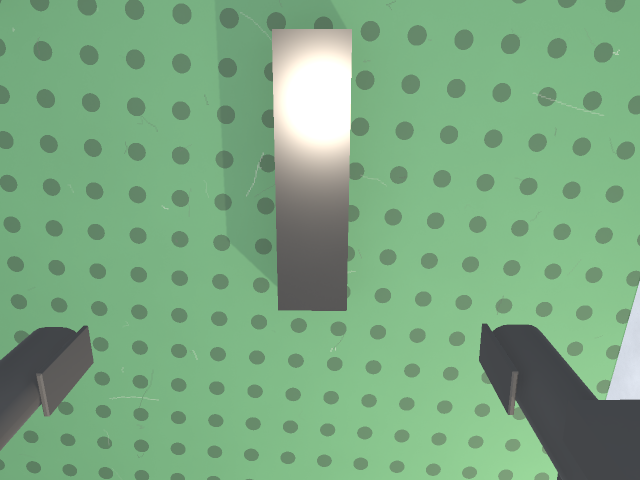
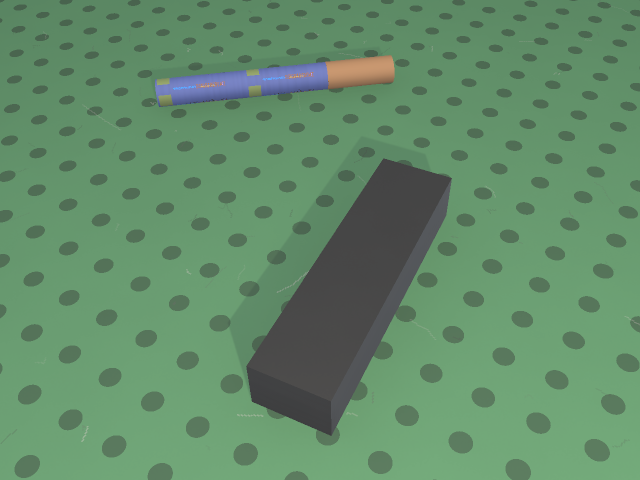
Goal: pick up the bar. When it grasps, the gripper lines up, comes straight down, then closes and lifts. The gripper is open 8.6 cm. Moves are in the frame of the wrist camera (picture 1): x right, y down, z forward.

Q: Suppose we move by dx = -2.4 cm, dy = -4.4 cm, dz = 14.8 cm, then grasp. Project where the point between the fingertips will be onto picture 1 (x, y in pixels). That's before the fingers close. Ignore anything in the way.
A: (255, 198)

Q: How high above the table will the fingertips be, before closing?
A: 1.1 cm

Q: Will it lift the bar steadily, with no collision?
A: No
